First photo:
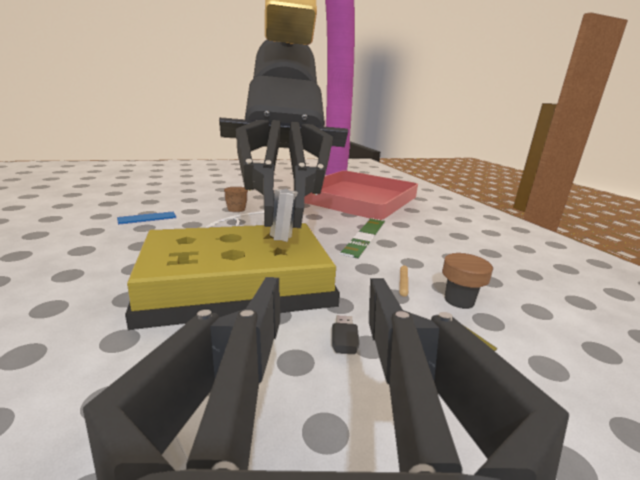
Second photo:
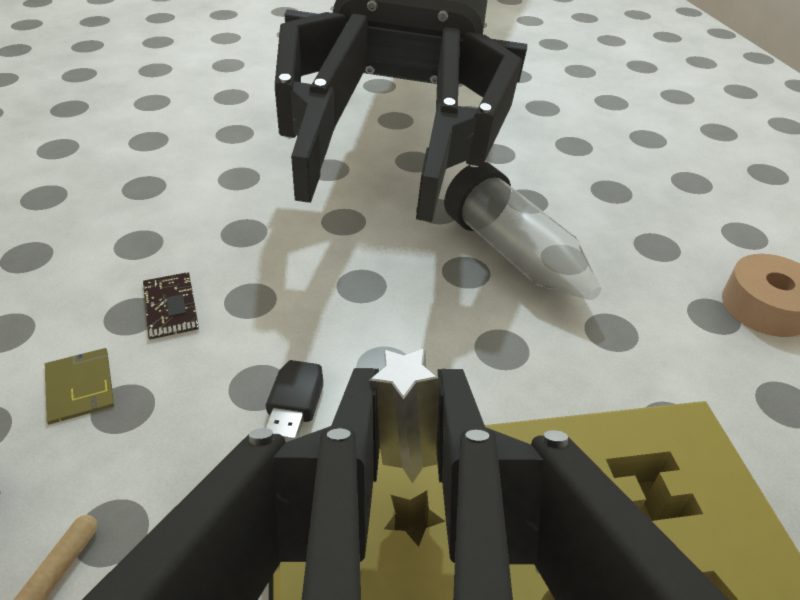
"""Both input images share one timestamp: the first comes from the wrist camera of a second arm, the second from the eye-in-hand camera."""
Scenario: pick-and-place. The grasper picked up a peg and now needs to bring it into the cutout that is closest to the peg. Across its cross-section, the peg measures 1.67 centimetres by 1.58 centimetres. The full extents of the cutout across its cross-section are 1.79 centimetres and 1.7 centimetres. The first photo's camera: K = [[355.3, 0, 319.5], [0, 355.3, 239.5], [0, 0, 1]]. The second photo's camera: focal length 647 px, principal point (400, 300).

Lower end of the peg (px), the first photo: (280, 237)
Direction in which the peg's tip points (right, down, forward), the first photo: [-0.16, 0.92, 0.37]
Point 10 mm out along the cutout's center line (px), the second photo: (414, 497)
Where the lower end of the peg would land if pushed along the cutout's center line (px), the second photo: (410, 487)
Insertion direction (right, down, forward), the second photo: [-0.03, 0.73, 0.68]

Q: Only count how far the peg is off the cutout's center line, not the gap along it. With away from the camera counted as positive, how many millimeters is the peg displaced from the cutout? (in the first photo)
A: -9 mm

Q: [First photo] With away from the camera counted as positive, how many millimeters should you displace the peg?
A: 9 mm
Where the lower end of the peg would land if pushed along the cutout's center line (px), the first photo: (280, 256)

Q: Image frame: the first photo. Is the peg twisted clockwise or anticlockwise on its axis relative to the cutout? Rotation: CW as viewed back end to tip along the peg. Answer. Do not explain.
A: Clockwise

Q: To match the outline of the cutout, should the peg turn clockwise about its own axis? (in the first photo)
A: No

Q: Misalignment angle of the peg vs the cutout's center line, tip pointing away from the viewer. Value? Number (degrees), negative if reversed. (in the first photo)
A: 0

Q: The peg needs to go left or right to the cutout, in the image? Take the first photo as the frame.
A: Left
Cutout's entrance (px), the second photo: (413, 515)
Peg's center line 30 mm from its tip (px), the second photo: (405, 388)
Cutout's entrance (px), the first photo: (279, 251)
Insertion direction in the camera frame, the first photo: [-0.06, 0.92, 0.39]
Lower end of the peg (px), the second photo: (412, 456)
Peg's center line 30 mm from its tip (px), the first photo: (285, 200)
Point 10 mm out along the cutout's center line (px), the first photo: (279, 240)

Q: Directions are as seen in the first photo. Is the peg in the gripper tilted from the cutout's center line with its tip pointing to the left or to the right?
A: Left

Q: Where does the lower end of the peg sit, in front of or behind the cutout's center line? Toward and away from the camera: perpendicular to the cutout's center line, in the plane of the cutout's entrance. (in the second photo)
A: Behind

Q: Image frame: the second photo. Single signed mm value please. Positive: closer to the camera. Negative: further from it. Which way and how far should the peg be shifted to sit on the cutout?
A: 9
